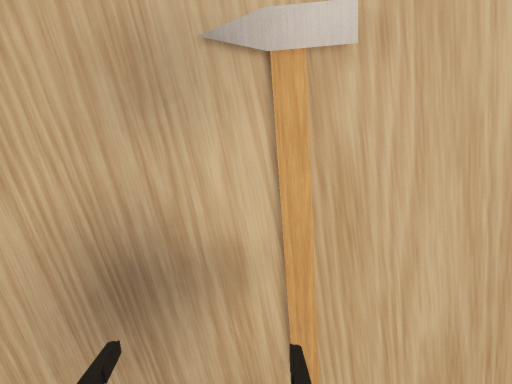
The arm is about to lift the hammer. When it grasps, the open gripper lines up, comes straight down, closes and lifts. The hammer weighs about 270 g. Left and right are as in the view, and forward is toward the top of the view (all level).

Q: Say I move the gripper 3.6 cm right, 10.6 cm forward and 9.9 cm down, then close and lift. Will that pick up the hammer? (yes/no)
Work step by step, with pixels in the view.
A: Open fingertips: (223, 72) and (351, 71)
Their height above the table: 1.0 cm
Way in: clear.
The fingers overlap it by 0.6 cm from their tips.
Width at the pads: 1.8 cm
Once gripped, the pads press on it head-on.
Weight: about 270 g
Center of mass: (292, 67), 0.4 cm horizontally from the middle of where it's gripped
The pads can hold that.
Answer: yes

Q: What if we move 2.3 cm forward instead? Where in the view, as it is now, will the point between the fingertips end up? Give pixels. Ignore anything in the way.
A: (201, 301)

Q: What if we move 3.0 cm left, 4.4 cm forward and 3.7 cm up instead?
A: (80, 315)
